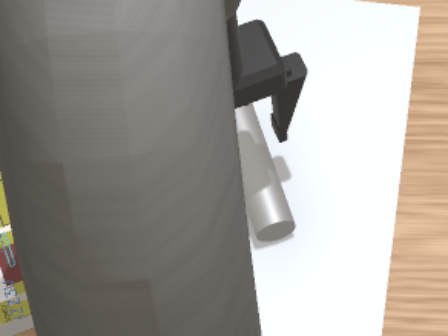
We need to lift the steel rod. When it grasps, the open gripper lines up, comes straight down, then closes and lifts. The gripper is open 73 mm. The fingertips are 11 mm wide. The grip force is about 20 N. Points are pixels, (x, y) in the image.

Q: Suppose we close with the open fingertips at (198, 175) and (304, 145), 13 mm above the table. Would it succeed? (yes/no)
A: yes
